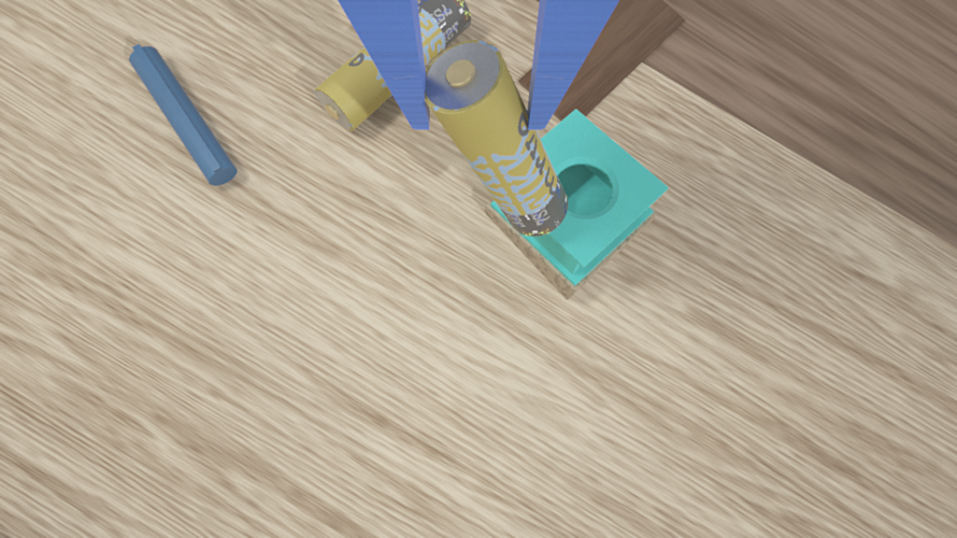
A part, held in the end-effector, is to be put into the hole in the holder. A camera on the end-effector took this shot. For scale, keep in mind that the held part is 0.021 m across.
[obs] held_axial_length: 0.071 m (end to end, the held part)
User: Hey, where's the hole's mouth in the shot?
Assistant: x=583, y=187
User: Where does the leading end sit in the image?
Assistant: x=537, y=208
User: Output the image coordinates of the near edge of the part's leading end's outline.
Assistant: x=530, y=236
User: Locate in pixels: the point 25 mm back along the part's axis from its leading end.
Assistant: x=516, y=171
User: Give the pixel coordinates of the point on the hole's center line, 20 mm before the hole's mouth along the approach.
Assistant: x=593, y=158
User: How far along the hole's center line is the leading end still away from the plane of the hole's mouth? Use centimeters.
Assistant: 0.89 cm
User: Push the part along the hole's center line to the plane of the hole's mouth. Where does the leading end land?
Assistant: x=535, y=219
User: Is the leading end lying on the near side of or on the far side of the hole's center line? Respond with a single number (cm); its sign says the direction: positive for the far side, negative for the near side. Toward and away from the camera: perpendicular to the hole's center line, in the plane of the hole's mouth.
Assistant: -1.76
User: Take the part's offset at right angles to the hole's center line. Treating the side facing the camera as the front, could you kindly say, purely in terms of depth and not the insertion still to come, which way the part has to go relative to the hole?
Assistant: Toward the back
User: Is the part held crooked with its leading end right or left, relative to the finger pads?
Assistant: Right
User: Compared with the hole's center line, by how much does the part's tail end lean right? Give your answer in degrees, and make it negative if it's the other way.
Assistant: -19.8
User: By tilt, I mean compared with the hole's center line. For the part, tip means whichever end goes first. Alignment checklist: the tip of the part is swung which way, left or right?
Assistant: right
